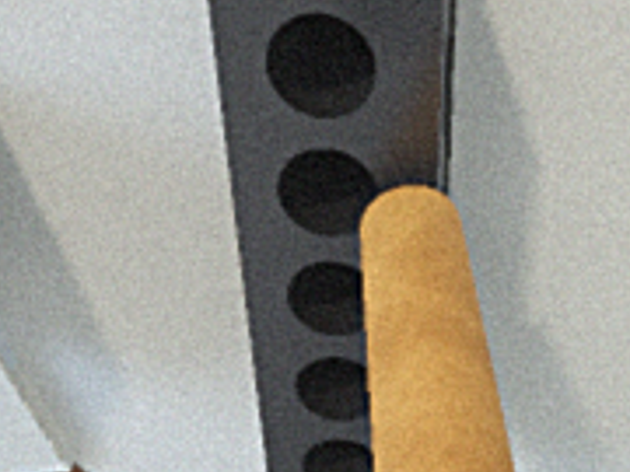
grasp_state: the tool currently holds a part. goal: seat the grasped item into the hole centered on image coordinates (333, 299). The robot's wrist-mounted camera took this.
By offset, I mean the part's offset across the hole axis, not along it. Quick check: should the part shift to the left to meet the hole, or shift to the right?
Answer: It should shift to the left.
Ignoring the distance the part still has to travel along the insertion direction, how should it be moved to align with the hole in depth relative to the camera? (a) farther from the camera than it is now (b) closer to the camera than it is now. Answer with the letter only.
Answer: a
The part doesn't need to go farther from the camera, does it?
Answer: Yes, it does.
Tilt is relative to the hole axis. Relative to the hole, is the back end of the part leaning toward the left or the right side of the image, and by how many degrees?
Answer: Toward the right side, 8 degrees
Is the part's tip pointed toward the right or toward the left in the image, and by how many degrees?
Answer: Toward the left, 8°
